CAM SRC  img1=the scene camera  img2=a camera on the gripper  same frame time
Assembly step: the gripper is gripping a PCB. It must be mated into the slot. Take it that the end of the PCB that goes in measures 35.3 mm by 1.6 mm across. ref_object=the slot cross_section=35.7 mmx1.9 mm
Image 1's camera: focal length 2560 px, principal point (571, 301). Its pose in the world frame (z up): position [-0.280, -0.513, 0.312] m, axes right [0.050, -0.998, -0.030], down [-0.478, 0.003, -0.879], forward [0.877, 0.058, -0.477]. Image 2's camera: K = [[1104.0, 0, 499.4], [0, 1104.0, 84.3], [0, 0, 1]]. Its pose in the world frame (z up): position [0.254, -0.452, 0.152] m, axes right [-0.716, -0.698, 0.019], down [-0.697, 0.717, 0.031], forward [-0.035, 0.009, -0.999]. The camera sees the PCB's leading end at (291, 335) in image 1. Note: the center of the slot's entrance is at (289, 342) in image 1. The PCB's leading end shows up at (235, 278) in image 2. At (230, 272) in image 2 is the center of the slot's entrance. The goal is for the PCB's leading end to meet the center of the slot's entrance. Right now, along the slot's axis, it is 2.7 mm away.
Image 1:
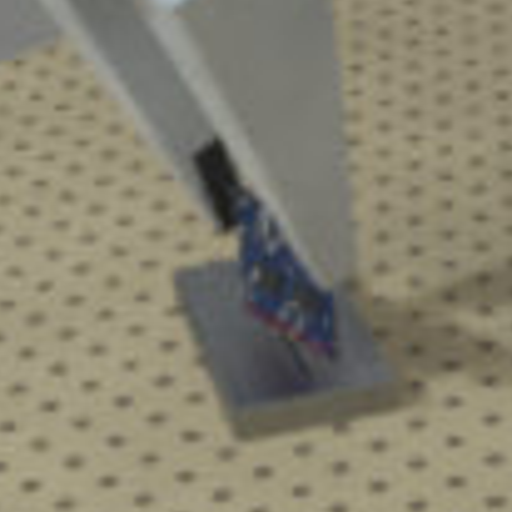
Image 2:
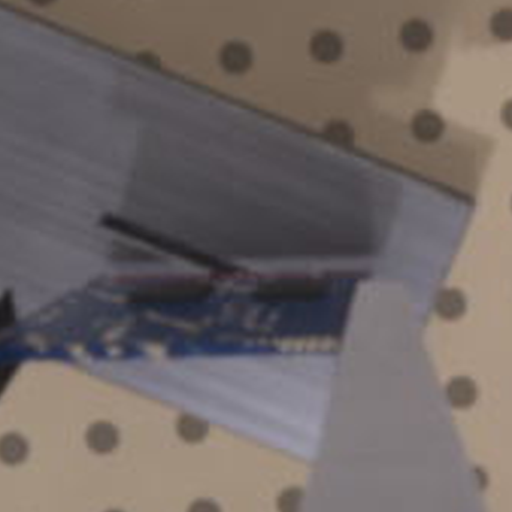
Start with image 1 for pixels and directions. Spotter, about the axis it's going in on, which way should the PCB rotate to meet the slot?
Clockwise
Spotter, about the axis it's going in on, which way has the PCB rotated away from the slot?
Counterclockwise
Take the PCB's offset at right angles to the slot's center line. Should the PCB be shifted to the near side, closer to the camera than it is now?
No
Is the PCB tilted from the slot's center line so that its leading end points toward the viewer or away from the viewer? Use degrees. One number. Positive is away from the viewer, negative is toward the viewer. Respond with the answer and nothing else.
0
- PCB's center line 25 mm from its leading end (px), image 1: (282, 242)
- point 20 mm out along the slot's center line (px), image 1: (282, 269)
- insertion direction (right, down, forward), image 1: [0.03, 0.88, 0.48]
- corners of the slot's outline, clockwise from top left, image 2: (104, 213), (360, 317), (354, 331), (99, 226)
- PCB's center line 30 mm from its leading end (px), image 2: (168, 340)
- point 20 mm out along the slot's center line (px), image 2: (189, 308)
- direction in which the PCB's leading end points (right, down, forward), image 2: [-0.02, -0.03, 1.00]
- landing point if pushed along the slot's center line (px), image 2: (239, 274)
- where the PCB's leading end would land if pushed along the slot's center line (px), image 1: (291, 345)
